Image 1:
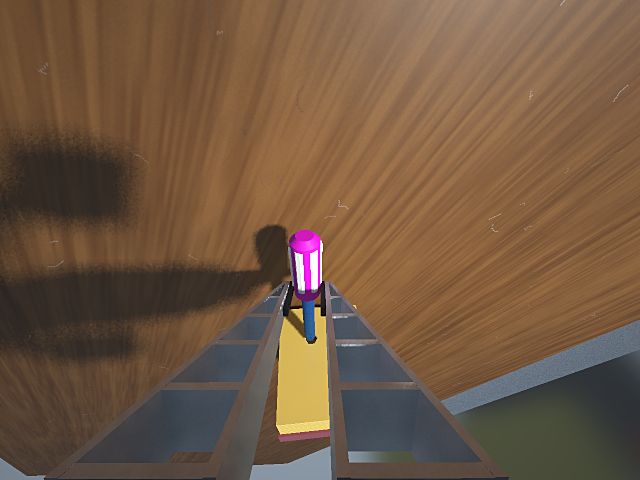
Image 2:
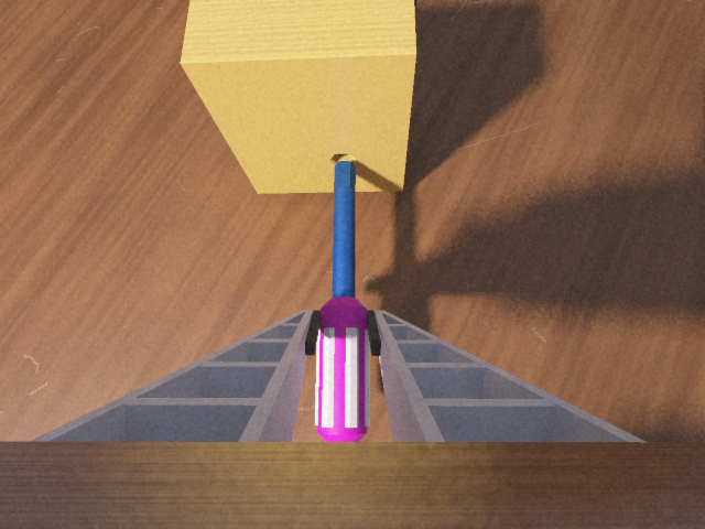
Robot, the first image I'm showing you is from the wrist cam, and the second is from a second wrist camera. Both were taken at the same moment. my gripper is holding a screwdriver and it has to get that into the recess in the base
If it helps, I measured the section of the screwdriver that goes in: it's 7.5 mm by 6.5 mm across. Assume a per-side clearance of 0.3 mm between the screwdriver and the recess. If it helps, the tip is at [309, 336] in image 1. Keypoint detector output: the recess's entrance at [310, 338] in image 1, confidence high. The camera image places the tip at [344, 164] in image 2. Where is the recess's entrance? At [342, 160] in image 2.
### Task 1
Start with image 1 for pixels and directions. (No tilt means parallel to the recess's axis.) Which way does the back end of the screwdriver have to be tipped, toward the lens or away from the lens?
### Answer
Toward the lens
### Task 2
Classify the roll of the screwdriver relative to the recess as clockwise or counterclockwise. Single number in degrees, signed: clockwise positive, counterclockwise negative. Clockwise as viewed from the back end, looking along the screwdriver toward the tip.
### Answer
5
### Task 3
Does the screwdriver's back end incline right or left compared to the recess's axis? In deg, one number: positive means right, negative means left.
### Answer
0
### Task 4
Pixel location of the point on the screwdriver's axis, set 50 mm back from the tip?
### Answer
[307, 291]
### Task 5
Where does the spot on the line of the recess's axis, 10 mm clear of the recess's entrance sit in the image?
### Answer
[310, 331]
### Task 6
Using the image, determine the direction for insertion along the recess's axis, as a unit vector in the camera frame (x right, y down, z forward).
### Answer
[-0.01, 0.75, 0.66]
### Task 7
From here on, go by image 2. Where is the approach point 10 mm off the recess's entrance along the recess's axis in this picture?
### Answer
[342, 185]
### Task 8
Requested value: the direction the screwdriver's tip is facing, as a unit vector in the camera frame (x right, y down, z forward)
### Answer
[0.00, -0.96, 0.26]
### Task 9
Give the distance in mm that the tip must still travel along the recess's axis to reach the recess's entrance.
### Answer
1.7 mm
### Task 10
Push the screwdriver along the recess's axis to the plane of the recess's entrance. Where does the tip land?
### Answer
[345, 160]
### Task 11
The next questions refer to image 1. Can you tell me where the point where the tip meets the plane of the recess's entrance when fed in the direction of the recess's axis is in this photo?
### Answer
[309, 337]
